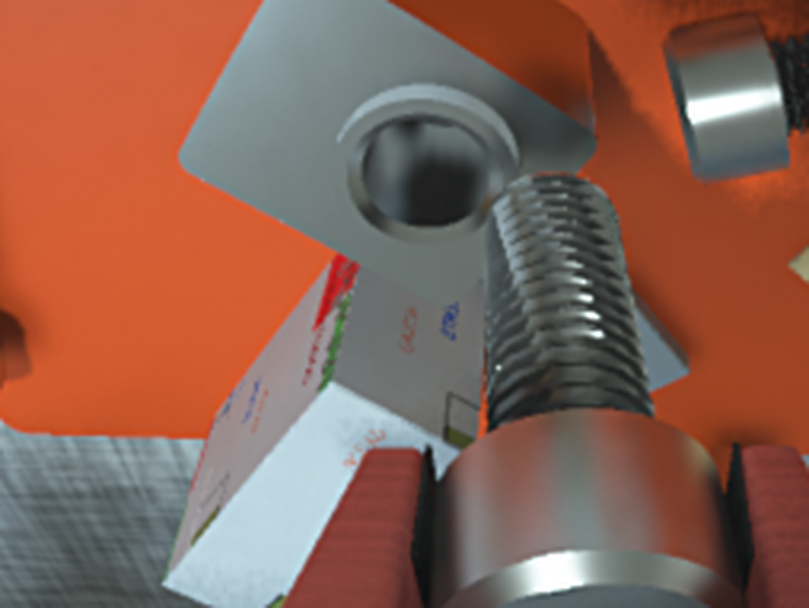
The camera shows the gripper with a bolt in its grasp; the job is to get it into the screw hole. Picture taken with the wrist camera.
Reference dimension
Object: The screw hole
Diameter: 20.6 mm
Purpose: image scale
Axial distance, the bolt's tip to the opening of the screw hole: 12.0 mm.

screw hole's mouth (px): (424, 182)
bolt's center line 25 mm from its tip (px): (562, 337)
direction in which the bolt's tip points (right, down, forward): [-0.03, -0.74, 0.67]
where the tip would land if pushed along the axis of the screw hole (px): (550, 182)
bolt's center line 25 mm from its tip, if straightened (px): (551, 338)
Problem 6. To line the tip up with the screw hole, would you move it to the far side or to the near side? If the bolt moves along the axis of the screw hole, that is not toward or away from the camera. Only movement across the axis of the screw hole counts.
far side
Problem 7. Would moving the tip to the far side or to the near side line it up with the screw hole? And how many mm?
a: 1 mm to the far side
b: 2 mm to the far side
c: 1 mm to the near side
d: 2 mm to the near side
b
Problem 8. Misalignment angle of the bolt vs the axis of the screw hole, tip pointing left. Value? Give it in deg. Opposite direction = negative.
3.1
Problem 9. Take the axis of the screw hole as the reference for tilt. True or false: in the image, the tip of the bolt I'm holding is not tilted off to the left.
False
